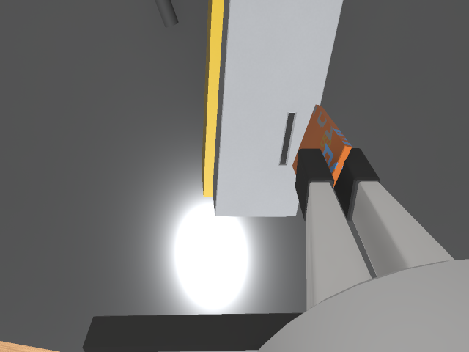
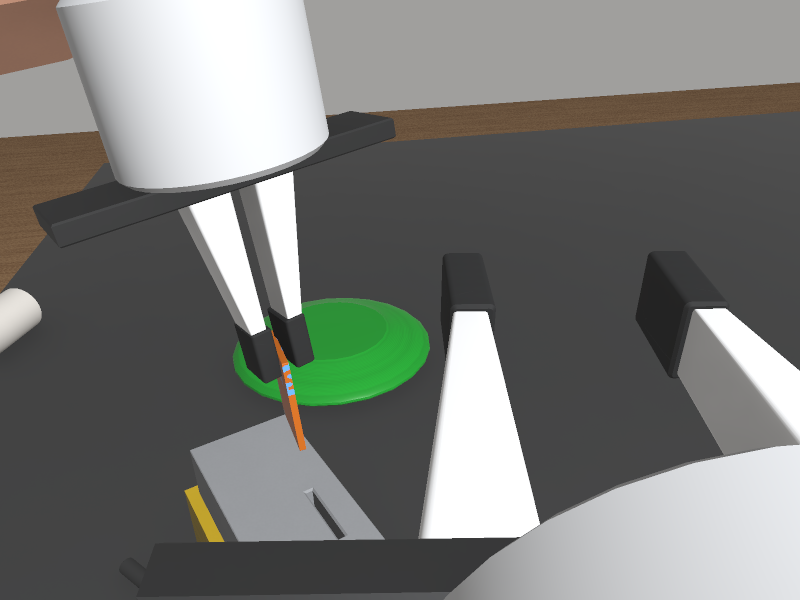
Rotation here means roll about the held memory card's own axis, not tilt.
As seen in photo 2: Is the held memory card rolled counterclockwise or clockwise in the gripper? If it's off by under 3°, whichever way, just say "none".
clockwise
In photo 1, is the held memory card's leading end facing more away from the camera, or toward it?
away
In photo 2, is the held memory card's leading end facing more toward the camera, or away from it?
away
